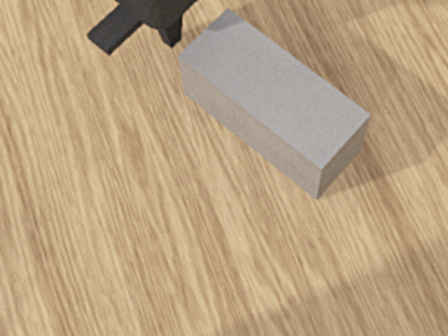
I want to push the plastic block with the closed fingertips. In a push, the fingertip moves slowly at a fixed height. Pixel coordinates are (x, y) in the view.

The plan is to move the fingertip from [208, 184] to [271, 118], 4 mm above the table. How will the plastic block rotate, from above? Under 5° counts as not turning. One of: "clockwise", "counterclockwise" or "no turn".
no turn
